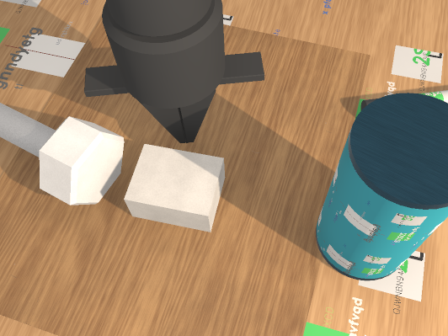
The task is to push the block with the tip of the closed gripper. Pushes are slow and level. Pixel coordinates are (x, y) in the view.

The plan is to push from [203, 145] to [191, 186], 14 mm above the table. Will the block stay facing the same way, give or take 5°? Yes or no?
No

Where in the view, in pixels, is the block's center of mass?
[177, 187]

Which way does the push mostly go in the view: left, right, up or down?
down
